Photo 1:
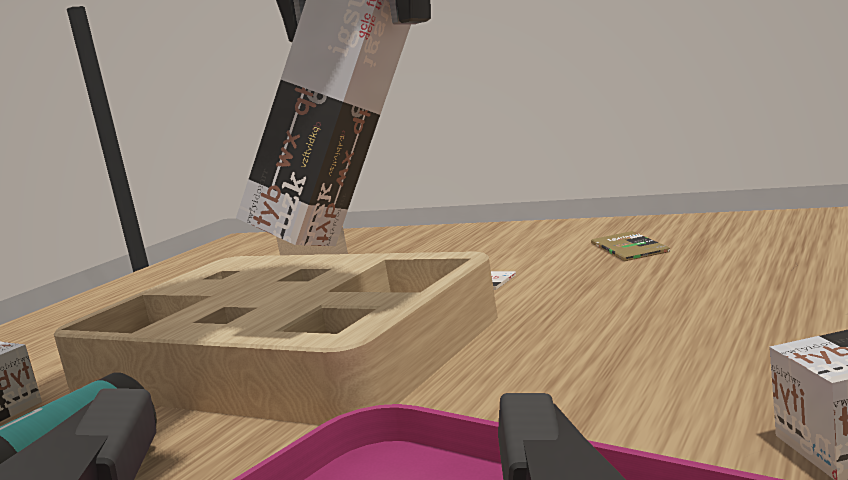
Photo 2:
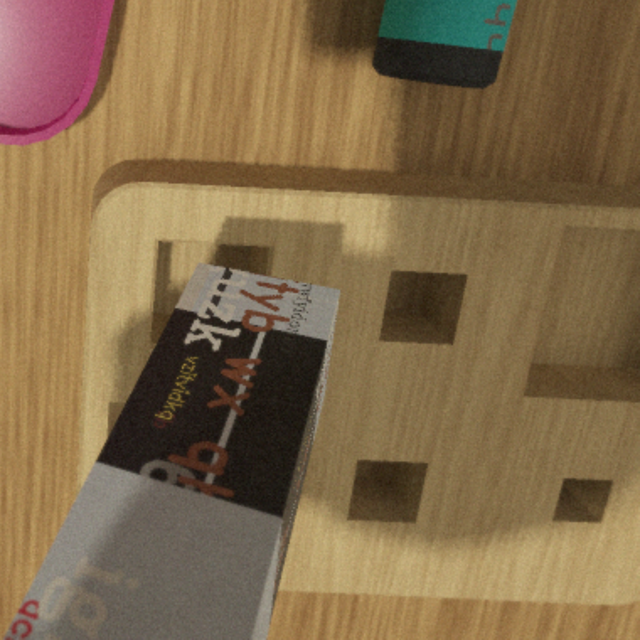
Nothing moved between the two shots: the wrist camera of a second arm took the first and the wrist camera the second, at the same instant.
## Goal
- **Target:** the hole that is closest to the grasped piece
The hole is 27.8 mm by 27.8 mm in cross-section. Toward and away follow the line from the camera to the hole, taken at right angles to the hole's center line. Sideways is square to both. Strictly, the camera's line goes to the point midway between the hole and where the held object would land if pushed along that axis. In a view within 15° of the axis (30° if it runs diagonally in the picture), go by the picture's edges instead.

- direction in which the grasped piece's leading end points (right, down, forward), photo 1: [-0.33, 0.93, 0.13]

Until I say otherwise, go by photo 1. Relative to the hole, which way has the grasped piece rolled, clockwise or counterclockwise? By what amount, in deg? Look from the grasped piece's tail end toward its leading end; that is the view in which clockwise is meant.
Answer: 3° counterclockwise
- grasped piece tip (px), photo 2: (262, 329)
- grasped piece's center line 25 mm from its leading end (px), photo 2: (231, 417)

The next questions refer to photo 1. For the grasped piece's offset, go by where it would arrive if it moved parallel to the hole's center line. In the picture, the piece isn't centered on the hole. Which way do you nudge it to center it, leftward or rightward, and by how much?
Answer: Rightward, 8.9 mm

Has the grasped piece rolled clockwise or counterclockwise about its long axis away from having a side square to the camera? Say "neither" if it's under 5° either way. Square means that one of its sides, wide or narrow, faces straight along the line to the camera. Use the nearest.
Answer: clockwise
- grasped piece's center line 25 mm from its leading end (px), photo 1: (307, 168)
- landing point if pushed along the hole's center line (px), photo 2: (232, 269)
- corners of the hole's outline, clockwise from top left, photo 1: (278, 330), (321, 305), (377, 306), (336, 332)
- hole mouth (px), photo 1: (328, 318)

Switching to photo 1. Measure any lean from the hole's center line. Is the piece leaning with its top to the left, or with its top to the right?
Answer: Top to the right

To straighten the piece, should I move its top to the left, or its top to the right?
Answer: Top to the left

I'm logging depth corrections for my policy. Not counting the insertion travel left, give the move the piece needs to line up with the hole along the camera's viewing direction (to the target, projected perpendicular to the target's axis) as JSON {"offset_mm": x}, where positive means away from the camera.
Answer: {"offset_mm": 2.7}

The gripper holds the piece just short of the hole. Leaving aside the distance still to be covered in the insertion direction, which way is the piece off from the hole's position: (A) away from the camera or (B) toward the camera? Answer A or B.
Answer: B
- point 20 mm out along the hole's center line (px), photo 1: (318, 269)
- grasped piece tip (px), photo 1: (286, 232)
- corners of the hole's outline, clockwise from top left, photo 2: (158, 242), (270, 248), (257, 349), (150, 344)
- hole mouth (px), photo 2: (209, 297)
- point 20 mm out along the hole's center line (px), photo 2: (221, 329)
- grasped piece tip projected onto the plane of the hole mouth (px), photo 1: (306, 325)

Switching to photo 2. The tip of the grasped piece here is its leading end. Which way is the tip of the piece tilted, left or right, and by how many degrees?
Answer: Right, 28 degrees

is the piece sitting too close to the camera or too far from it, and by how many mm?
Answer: too close to the camera, 4.6 mm

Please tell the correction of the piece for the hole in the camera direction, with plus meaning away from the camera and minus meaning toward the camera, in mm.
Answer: +4.6 mm
